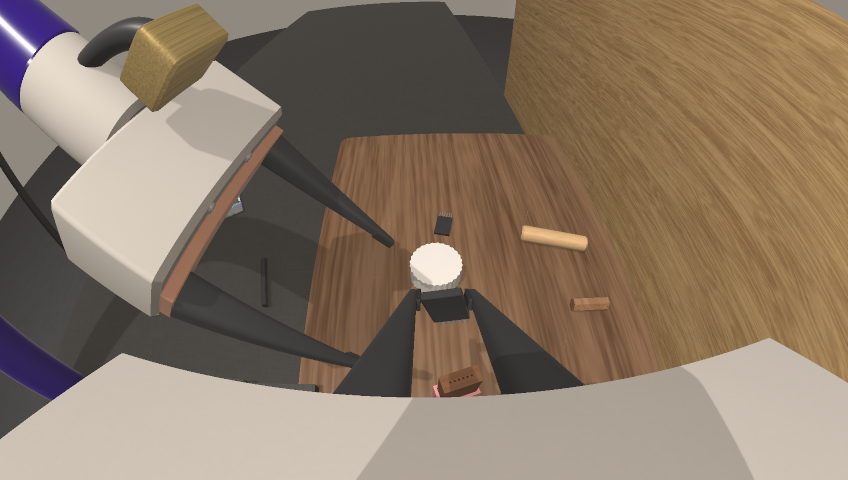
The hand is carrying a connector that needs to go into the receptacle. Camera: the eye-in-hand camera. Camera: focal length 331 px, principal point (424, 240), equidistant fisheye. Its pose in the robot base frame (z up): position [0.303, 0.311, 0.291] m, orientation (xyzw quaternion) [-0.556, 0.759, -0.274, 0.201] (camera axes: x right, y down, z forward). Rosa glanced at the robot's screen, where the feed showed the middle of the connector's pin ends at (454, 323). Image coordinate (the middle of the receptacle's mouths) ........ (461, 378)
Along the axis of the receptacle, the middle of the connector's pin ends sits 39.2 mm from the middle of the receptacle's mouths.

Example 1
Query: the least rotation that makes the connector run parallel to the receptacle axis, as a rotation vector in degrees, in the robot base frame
[15, -1, 0]

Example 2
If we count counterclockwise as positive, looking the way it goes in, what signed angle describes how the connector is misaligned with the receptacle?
-18°

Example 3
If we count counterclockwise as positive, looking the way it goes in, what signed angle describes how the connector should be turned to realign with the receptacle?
18°
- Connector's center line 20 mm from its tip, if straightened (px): (458, 302)

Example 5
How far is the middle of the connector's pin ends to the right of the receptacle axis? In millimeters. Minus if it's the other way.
-10.6
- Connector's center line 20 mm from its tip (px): (446, 306)

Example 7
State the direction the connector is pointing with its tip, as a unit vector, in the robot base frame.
[-0.02, -0.25, -0.97]
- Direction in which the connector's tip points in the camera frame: [0.25, 0.57, 0.78]

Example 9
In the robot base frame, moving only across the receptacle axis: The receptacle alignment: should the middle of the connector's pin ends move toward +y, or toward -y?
-y

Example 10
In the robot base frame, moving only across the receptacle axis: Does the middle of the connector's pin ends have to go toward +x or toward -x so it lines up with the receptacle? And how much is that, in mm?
-x, 17.4 mm
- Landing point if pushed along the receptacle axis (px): (448, 352)
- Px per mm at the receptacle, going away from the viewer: 1.7
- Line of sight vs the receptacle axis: 17 degrees

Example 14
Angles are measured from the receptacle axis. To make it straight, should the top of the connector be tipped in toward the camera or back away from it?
It should be tipped 7 degrees back away from the camera.

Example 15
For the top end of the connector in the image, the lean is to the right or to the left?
left

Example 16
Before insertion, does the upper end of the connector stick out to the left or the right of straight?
left
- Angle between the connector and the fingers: 48 degrees

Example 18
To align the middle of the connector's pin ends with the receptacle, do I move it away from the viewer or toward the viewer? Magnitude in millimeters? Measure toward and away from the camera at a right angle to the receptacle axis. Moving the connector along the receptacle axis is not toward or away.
Toward, 13.8 mm

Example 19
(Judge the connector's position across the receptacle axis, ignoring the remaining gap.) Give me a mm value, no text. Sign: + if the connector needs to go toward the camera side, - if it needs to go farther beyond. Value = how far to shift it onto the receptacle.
13.8
